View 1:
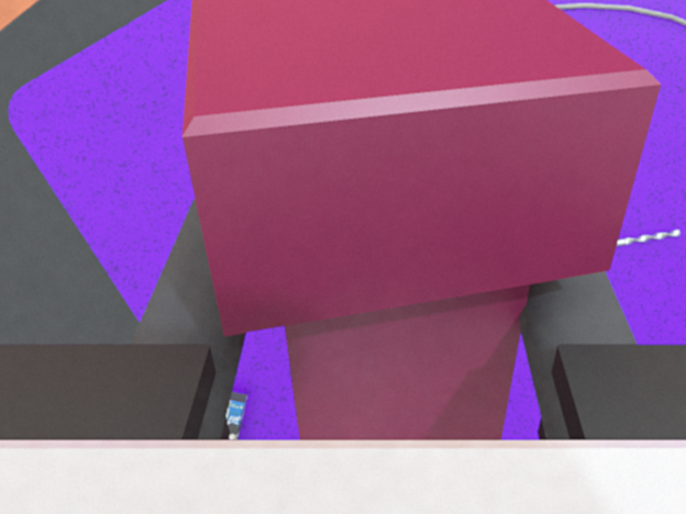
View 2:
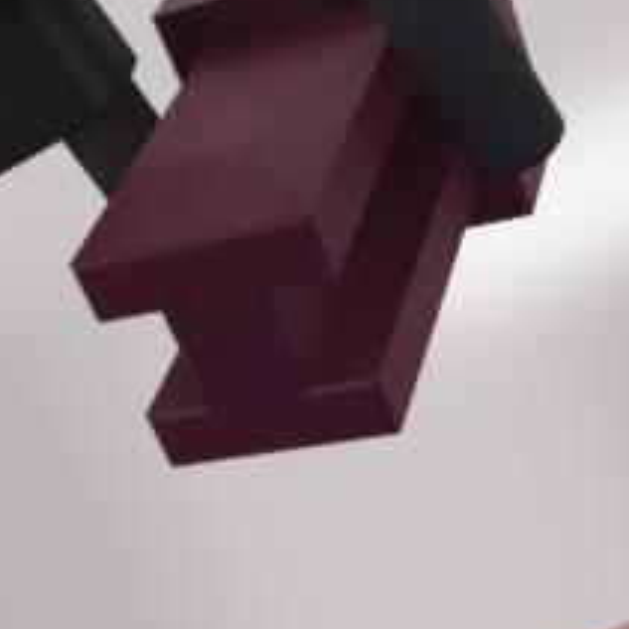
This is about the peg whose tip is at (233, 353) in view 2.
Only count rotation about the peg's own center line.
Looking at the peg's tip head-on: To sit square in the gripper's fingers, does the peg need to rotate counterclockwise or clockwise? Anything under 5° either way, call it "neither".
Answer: Counterclockwise
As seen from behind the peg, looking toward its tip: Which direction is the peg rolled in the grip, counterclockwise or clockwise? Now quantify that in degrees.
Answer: Counterclockwise, 13°
